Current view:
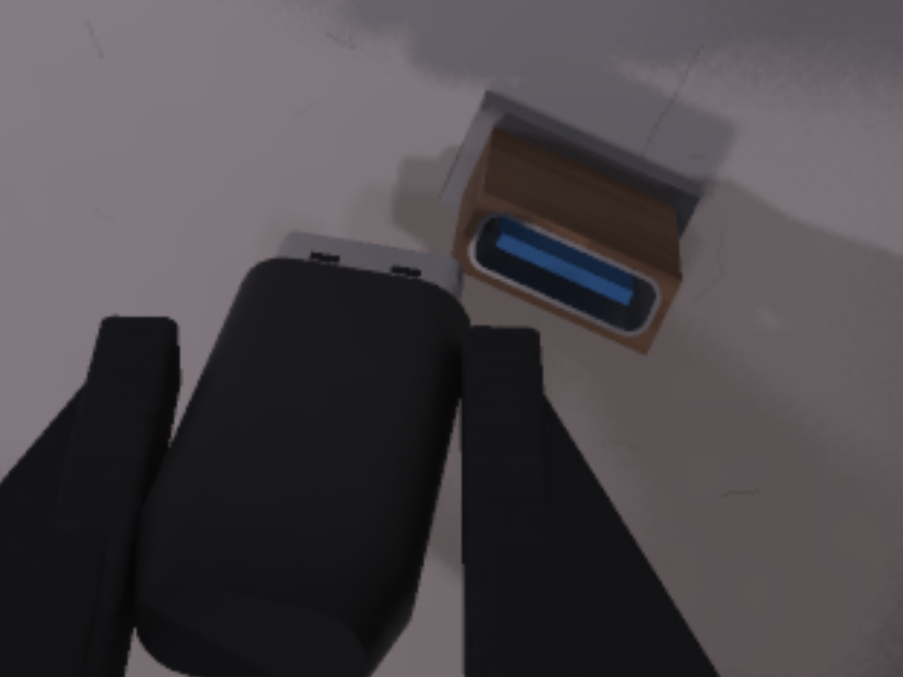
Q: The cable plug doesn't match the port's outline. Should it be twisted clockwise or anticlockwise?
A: clockwise

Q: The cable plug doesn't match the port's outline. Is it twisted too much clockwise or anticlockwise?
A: anticlockwise

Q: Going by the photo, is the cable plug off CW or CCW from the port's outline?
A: It's off 19° CCW.

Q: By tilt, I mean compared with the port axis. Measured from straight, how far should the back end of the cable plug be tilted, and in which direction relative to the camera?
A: 10°, toward the camera

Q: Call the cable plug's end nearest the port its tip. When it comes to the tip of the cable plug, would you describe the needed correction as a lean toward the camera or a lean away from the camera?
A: Away

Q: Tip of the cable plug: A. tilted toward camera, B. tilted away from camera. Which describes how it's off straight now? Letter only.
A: A

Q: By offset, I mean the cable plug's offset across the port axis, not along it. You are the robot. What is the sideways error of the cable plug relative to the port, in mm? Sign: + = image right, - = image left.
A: -18.4 mm

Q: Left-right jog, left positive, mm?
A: -18.4 mm

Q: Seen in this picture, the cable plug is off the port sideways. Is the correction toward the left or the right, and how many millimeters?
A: Toward the right, 18.4 mm

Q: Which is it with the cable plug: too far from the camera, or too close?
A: Too close to the camera, 1.1 mm.

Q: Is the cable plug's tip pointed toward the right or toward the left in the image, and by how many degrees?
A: Toward the right, 3°

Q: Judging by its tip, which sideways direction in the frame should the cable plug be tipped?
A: Left
